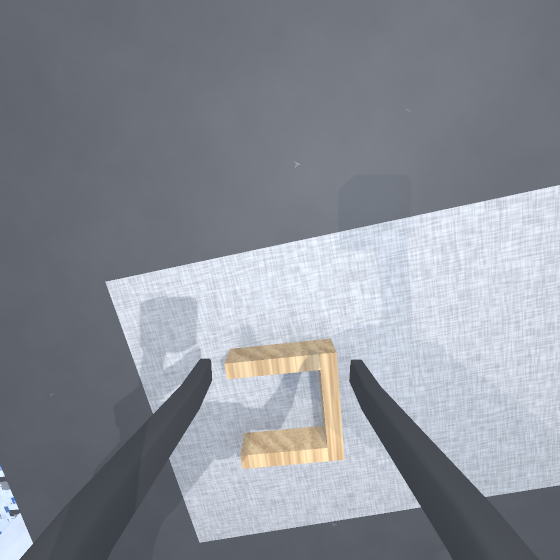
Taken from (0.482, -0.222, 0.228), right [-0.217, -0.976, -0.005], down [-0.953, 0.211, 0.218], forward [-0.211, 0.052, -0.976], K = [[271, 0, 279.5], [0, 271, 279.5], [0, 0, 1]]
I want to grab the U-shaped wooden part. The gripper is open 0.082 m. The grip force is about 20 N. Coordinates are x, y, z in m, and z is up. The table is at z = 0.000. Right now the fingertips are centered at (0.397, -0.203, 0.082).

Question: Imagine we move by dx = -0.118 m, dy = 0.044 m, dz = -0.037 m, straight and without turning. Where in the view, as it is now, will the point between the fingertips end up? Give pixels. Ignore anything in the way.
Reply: (259, 482)

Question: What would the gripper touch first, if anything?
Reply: Nothing

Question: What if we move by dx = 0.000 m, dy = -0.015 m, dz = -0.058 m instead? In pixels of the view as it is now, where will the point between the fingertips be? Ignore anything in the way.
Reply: (299, 327)

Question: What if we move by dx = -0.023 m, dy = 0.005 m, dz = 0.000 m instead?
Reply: (280, 406)

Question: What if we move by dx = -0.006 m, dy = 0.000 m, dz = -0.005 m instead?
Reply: (282, 374)

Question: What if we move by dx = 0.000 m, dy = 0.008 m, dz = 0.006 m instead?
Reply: (266, 378)
